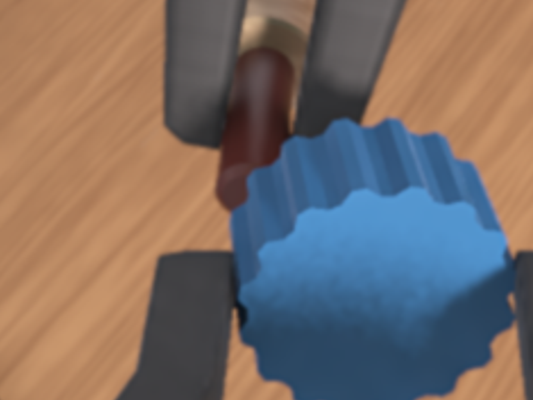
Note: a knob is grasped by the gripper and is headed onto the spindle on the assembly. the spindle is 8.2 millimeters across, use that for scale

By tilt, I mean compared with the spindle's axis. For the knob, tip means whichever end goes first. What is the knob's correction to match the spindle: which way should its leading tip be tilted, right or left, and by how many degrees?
Right, 9 degrees

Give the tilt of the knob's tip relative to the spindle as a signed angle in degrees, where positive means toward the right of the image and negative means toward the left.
-9°

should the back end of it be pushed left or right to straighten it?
left

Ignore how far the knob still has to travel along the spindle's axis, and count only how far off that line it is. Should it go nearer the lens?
No

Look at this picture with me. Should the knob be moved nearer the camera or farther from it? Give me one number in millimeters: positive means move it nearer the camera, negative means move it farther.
-1.8 mm

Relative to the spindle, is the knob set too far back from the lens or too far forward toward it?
Too far forward toward the lens, 1.8 mm.

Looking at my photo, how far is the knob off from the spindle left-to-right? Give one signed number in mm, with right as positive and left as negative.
+12.8 mm

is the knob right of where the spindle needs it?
yes

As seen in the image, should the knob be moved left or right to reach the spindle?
Left

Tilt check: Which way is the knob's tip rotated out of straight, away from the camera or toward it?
The tip is rotated 6° away from the camera.
